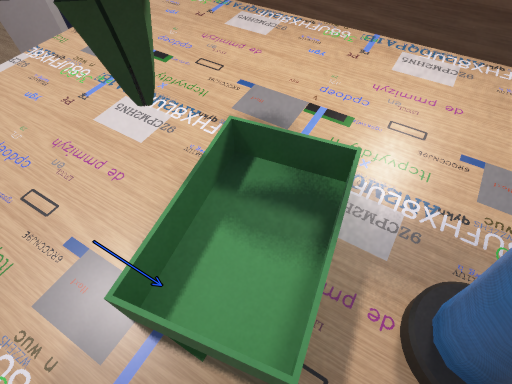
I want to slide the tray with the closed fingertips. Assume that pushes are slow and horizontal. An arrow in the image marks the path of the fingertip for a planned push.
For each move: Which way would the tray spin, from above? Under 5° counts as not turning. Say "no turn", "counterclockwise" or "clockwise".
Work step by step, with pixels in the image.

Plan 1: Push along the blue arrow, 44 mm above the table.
Center of mass: (254, 232)
Path: (94, 241) to (161, 285)
Looking along the push, its line passes 82 mm right of the center of mass.
Pushing on the right turns it counterclockwise.
Answer: counterclockwise
